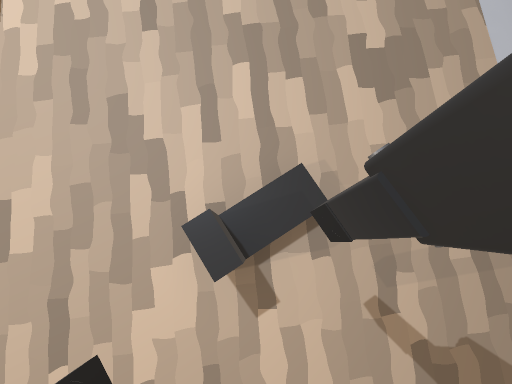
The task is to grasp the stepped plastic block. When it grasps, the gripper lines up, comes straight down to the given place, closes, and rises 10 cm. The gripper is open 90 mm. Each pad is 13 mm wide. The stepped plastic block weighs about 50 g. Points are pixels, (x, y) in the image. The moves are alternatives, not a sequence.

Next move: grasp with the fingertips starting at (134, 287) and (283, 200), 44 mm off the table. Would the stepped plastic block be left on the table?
No.

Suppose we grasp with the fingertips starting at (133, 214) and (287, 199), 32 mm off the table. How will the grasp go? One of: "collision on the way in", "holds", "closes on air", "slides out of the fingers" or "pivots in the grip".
slides out of the fingers

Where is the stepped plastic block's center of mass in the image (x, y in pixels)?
(247, 226)

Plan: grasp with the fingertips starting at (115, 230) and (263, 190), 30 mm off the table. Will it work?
No.

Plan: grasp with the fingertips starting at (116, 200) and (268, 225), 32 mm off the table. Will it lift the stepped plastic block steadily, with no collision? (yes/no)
no

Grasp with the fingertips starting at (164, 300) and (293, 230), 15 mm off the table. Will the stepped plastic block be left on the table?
No

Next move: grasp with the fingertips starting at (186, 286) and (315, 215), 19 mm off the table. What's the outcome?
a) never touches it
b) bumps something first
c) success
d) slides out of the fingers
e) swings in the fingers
c

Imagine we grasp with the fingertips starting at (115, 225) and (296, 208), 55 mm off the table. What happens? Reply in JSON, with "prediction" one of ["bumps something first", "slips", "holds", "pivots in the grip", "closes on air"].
{"prediction": "closes on air"}

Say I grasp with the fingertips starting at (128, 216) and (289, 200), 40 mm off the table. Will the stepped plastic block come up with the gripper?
No.

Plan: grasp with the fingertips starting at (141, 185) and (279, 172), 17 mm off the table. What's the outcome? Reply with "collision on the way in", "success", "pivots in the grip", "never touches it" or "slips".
never touches it
